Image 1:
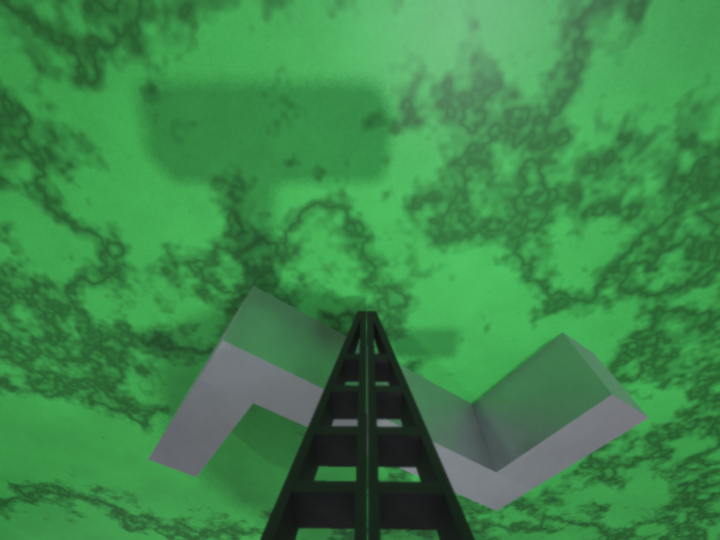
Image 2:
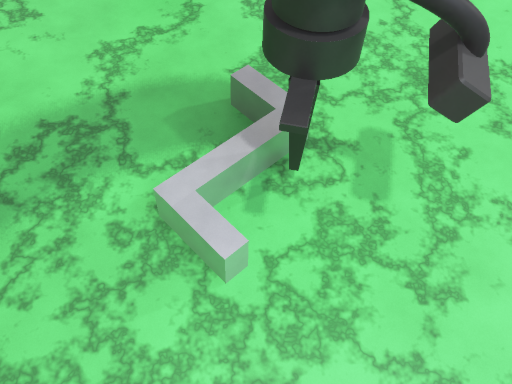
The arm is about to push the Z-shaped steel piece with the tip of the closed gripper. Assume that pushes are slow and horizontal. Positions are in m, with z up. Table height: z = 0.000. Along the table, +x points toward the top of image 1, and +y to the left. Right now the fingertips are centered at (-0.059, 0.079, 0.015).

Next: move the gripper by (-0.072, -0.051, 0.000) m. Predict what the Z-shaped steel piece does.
It slides, and turns clockwise by about 10° (seen from above).
